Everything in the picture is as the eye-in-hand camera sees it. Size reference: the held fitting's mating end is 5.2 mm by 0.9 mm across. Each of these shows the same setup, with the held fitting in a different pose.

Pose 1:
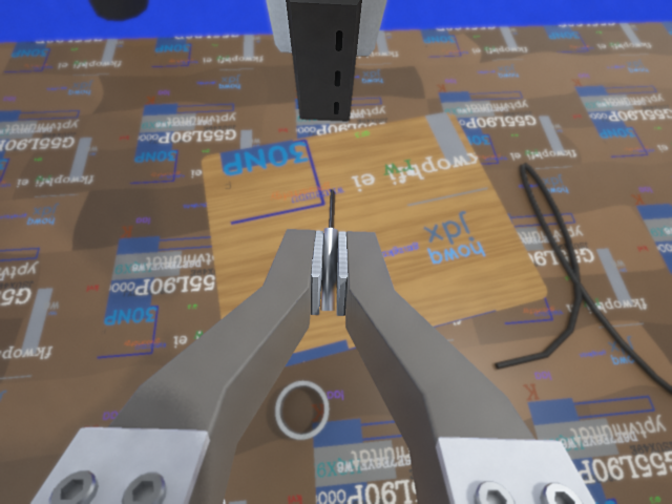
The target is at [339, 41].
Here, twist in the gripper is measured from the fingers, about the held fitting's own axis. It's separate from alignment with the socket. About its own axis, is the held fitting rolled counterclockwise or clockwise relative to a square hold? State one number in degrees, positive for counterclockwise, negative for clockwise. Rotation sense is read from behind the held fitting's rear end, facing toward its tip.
+11.4
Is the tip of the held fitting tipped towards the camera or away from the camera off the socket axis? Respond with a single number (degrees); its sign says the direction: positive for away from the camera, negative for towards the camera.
-9.3
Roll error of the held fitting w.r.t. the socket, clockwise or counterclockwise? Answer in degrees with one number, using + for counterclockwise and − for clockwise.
+11.4
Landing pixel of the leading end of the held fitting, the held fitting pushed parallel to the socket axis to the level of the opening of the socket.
[335, 123]

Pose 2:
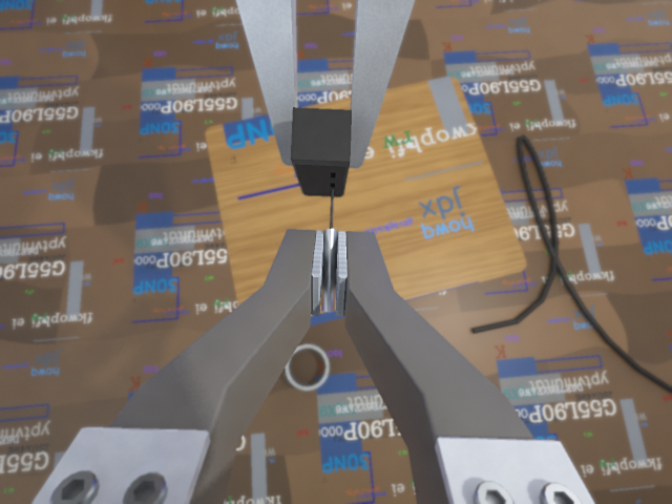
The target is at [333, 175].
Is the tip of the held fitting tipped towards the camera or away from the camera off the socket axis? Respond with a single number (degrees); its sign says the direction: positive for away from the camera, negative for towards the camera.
0.0
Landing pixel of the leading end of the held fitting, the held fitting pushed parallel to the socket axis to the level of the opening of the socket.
[333, 175]

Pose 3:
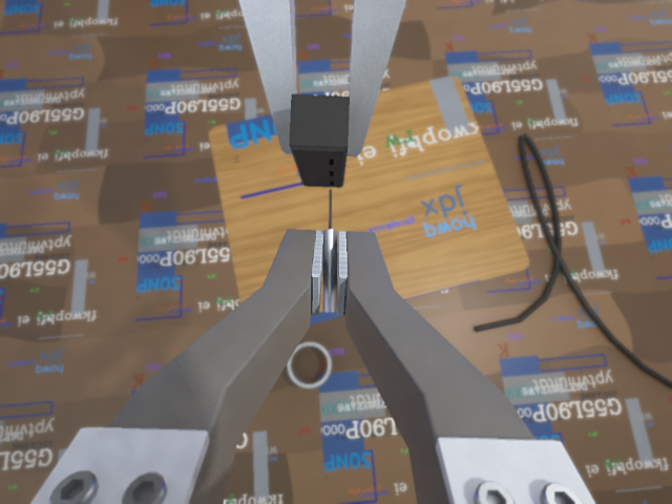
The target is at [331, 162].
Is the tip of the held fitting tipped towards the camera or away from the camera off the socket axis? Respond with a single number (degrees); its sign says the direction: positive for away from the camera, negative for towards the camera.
-1.3
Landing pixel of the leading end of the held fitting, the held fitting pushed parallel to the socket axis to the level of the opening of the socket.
[331, 161]

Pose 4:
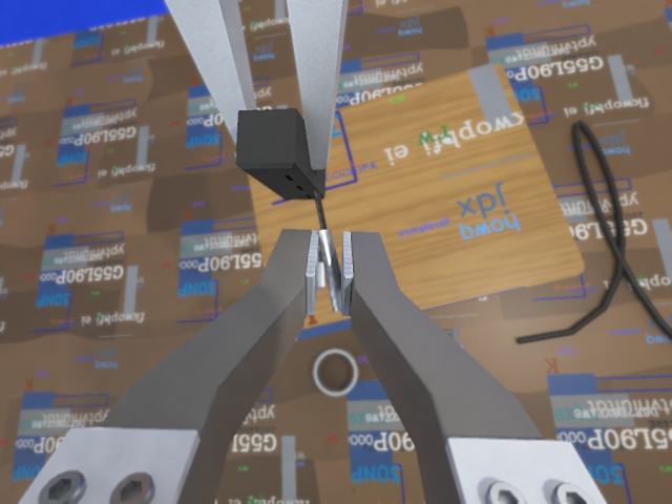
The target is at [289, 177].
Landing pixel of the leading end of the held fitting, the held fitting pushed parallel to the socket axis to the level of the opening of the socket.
[317, 182]

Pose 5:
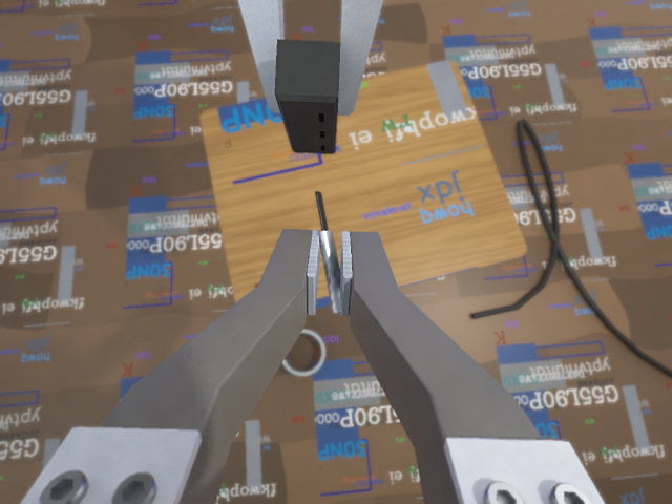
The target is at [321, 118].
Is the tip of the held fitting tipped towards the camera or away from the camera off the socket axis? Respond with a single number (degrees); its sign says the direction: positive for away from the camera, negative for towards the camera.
-3.2
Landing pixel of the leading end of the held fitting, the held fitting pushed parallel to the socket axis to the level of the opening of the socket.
[320, 127]

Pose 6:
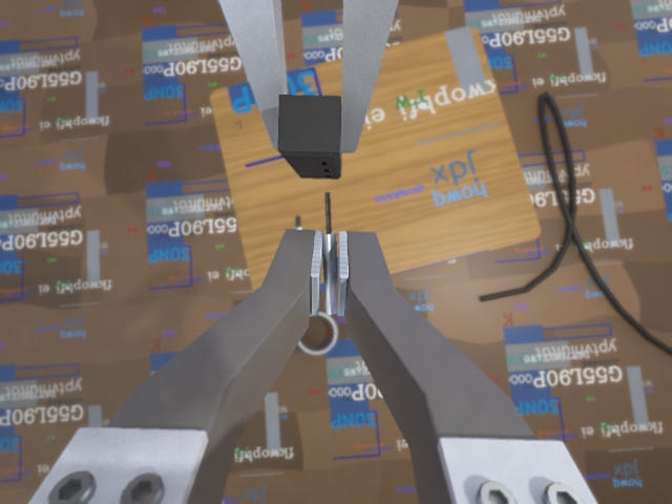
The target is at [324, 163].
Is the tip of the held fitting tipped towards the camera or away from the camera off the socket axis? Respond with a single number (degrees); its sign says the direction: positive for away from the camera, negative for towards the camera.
-4.9
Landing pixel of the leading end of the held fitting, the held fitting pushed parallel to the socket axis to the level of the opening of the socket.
[328, 163]

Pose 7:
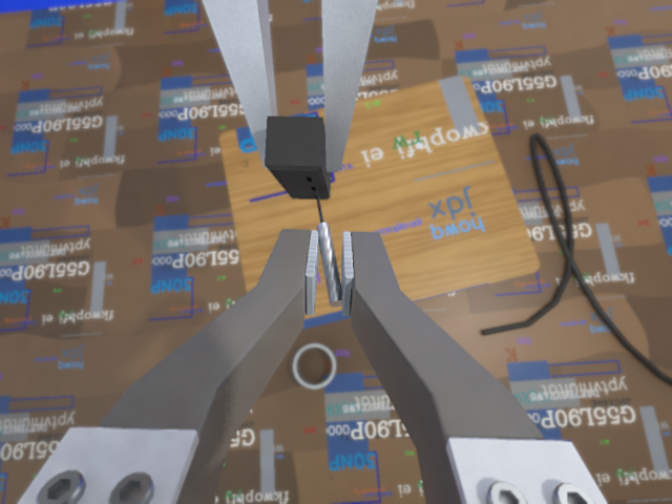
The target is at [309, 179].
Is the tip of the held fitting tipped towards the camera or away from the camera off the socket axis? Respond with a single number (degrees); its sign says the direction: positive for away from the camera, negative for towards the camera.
+18.9
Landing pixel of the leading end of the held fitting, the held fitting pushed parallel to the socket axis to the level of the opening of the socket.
[317, 180]
